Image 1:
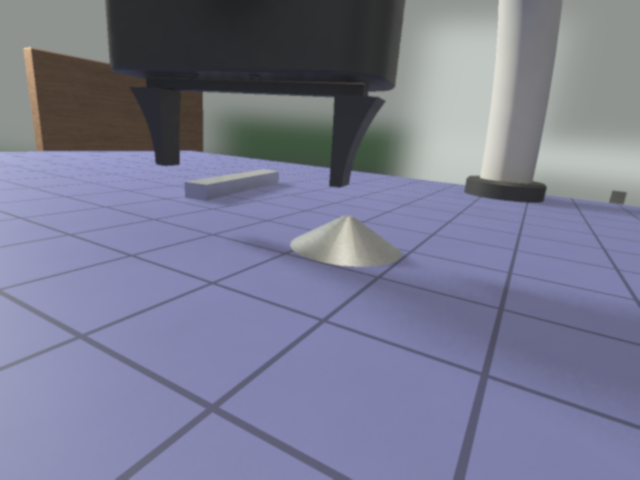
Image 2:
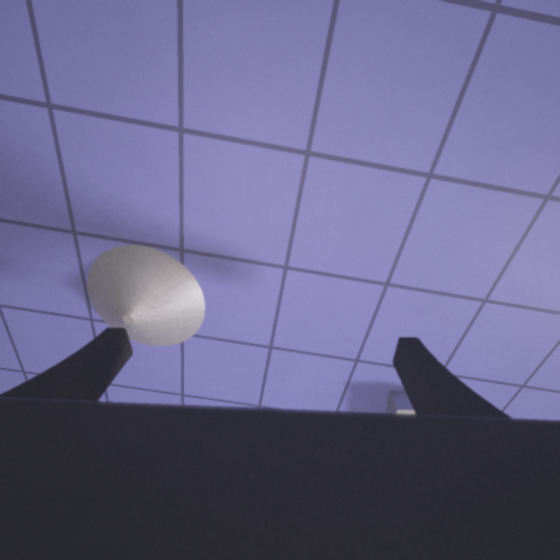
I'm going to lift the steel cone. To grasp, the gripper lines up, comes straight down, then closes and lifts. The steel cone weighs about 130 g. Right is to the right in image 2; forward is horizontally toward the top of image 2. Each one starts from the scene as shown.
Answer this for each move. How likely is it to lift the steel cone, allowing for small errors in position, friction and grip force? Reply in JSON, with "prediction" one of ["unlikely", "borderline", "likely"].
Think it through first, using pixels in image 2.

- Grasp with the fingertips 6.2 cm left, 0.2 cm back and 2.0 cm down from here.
Open fingertips: [27, 313] and [244, 319]
Their height above the table: 1.2 cm
Way in: clear.
The fingers overlap it by 0.5 cm from their tips.
They meet a corner or a slope.
That's too steep for friction to hold.
Answer: {"prediction": "unlikely"}

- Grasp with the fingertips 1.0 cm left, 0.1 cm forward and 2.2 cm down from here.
Open fingertips: [134, 308] and [356, 314]
Their height above the table: 1.0 cm
Way in: a finger hits the steel cone at [125, 322].
Answer: {"prediction": "unlikely"}
